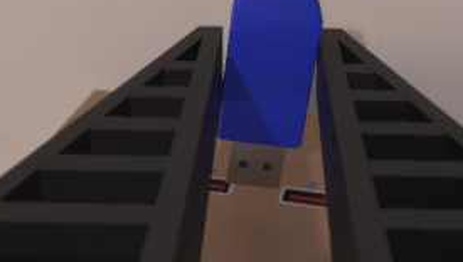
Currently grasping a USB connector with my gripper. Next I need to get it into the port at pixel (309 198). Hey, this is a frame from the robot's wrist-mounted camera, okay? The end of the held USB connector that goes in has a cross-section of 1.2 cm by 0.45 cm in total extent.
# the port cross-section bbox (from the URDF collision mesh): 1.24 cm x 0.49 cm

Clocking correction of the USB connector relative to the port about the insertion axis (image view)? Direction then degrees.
CW 11 deg
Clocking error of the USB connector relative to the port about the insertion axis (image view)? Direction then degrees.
CCW 11 deg
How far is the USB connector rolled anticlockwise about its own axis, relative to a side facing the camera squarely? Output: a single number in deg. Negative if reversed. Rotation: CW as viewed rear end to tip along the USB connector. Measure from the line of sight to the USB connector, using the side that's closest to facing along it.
3
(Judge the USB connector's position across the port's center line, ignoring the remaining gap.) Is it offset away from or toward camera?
Toward
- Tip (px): (252, 180)
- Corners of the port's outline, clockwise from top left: (285, 188), (337, 195), (335, 208), (281, 201)
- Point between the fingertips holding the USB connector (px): (269, 58)
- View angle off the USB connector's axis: 53°
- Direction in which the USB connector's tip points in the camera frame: [-0.13, 0.92, 0.36]
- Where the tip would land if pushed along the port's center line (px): (252, 207)
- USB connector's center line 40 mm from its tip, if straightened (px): (253, 14)
